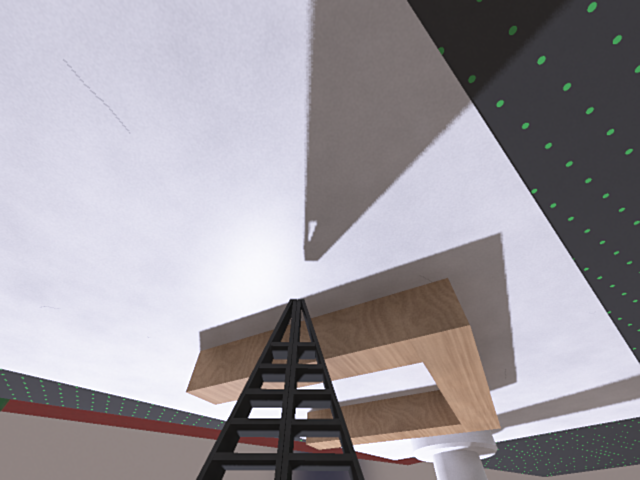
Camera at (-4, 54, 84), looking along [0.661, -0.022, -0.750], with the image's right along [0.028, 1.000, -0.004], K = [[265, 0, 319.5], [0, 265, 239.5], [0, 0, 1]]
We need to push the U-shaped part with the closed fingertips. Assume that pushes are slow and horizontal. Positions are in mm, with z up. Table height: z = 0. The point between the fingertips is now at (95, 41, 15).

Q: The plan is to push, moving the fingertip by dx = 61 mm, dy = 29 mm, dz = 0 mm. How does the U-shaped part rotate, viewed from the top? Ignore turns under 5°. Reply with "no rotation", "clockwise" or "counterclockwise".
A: no rotation

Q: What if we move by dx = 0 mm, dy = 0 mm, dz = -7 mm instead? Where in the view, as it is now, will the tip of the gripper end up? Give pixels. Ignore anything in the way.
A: (298, 291)
